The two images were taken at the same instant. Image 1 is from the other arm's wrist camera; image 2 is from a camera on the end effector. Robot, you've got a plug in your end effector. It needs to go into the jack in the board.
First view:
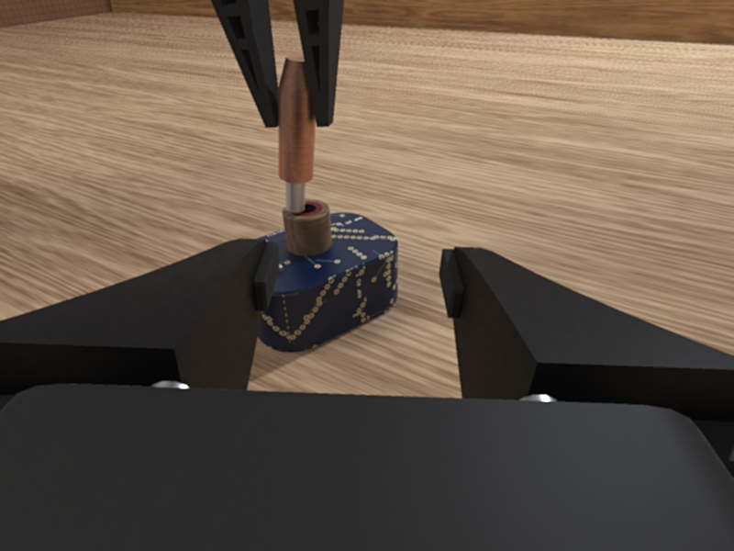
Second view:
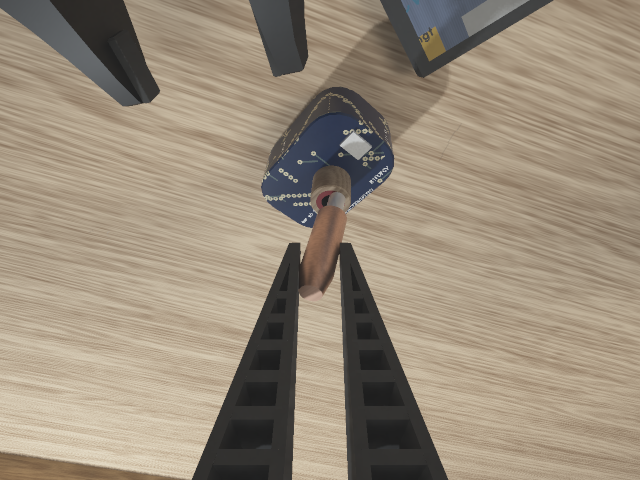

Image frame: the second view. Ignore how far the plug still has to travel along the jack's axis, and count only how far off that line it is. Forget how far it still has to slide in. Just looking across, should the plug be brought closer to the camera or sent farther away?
farther away
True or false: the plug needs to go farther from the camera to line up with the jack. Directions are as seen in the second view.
True
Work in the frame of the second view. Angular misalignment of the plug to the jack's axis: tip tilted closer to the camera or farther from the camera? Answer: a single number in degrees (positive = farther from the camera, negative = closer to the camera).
0.9
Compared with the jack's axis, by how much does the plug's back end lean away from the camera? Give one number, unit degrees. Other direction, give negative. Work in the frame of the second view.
-0.9
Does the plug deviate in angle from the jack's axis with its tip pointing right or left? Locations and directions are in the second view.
Right
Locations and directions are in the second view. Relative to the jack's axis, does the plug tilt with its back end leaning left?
Yes
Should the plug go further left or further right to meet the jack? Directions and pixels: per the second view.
left
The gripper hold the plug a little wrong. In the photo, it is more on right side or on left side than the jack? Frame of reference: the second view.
Right side
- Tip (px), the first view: (295,210)
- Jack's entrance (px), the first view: (305,208)
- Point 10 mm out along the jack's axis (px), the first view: (302,176)
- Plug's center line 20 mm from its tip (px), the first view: (296,144)
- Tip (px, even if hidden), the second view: (337,197)
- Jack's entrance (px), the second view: (330,202)
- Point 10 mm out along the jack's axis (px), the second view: (329,221)
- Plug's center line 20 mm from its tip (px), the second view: (326,236)
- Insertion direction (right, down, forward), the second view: [0.06, -0.69, 0.72]
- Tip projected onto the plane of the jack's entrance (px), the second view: (337,196)
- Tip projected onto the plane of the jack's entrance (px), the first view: (295,211)
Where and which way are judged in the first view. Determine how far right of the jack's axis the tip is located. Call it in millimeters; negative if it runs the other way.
-3.1
